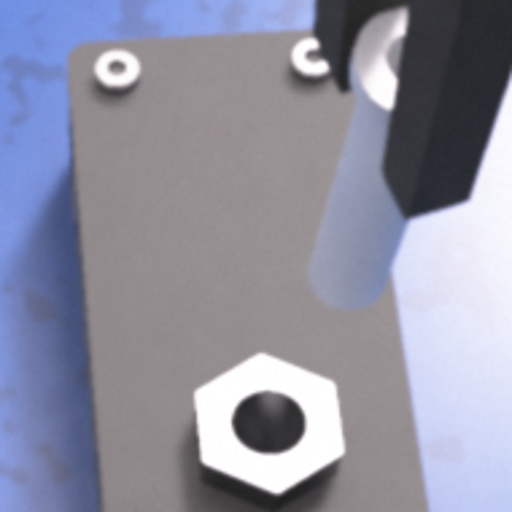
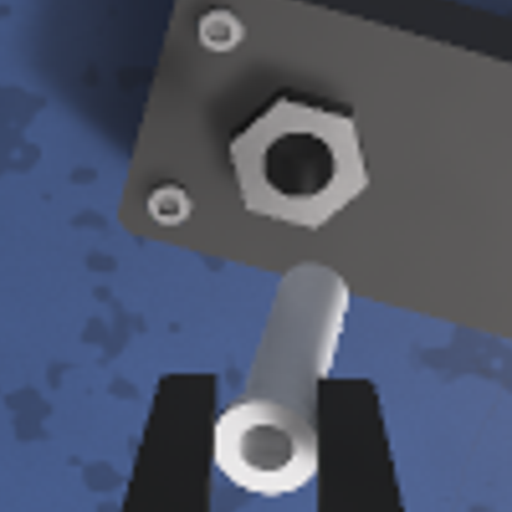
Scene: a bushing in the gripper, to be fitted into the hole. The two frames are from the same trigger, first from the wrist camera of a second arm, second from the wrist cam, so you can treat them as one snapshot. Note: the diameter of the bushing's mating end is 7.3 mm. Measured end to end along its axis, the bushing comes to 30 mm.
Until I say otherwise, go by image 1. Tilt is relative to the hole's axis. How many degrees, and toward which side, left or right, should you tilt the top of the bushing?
4 degrees, left
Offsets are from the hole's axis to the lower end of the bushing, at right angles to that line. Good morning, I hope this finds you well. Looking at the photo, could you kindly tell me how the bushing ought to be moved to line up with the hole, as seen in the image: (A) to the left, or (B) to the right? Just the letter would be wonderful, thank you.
A
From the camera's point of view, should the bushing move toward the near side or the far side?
Toward the near side.
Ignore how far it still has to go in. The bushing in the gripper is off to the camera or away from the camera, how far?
Away from the camera, 5 mm.
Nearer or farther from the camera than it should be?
farther
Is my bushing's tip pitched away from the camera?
Yes.
